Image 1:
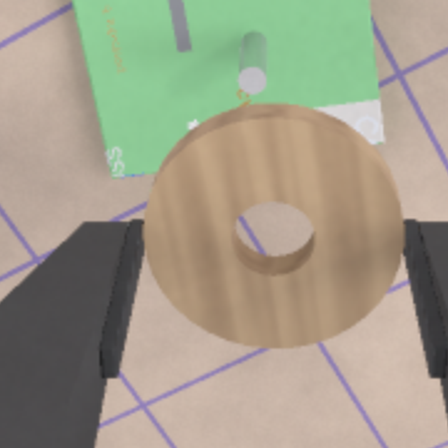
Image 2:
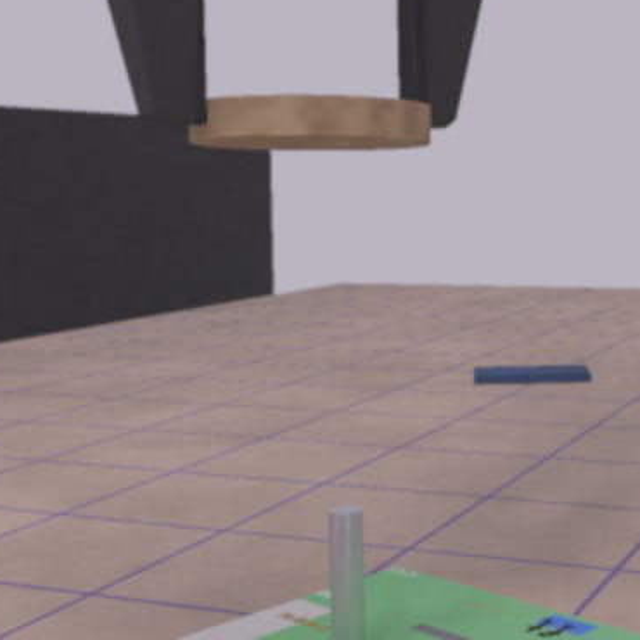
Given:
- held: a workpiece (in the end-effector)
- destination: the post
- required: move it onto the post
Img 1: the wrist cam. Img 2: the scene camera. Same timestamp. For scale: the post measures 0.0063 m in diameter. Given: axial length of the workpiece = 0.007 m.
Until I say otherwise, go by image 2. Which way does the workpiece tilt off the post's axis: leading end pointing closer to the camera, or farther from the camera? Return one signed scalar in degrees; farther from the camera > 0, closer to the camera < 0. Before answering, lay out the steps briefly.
If it were straight, the workpiece would be seen about 92° from end-on
It's seen about 93° from end-on
Its back end leans 93 - 92 = 1° farther from the camera, so its leading end points closer to the camera
Final answer: -1

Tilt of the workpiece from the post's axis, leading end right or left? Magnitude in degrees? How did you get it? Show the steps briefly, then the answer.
Leading end at (311, 144)
10 mm back along its center line: (311, 88)
If it were straight, that would be at (310, 88)
The difference has a component of 1.0 px right
At about 5.6 px/mm, that's 1.0 / 5.6 = 0.2 mm
Its back end leans asin(0.2 / 10) = 1° that way, so its leading end points left
Final answer: 1° left
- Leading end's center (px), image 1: (274, 220)
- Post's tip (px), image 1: (252, 80)
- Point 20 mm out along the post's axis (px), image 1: (250, 113)
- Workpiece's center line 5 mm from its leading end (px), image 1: (273, 234)
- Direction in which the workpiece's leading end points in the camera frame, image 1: [0.03, -0.46, 0.89]
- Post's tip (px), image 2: (345, 509)
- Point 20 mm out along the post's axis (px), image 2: (343, 401)
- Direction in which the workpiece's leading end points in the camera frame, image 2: [0.00, 1.00, 0.00]
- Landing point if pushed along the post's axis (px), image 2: (319, 513)
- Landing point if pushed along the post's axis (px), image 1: (274, 85)
